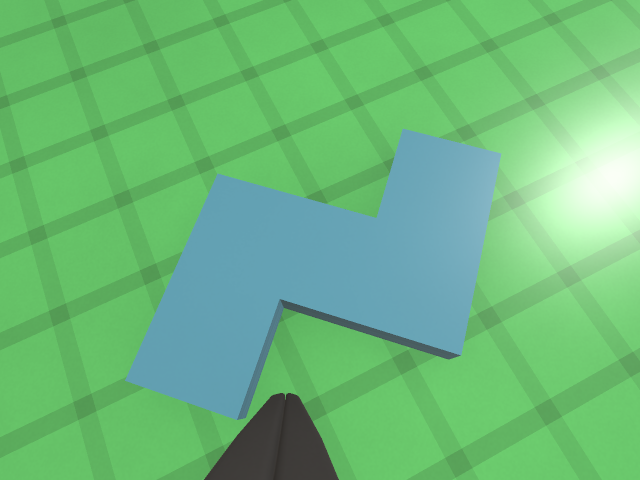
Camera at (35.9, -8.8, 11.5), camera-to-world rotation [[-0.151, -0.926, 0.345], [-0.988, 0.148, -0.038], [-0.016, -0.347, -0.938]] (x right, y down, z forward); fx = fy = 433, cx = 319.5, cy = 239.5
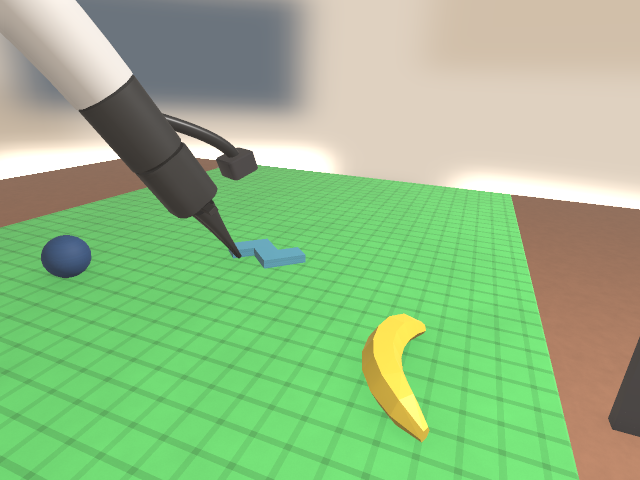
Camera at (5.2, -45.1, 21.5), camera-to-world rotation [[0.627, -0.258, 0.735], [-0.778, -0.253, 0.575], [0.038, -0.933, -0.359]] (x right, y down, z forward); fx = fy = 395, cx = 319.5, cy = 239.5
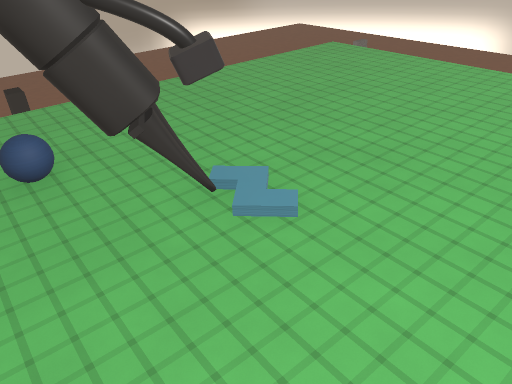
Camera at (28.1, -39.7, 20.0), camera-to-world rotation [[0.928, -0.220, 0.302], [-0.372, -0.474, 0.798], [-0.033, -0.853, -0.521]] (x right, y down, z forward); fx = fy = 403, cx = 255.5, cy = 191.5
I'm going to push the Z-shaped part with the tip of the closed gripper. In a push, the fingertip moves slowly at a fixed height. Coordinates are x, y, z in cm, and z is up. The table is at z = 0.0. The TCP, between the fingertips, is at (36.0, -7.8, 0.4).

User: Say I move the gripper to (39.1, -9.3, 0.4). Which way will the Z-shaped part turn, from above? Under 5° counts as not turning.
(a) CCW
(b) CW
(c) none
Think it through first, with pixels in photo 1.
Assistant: The push goes from (285, 401) to (326, 271).
In photo 1, it goes mostly up.
The center of mass is at (329, 263).
The push's line passes through the center of mass.
Pushing up, through the center of mass, slides it with almost no turn.
Answer: c
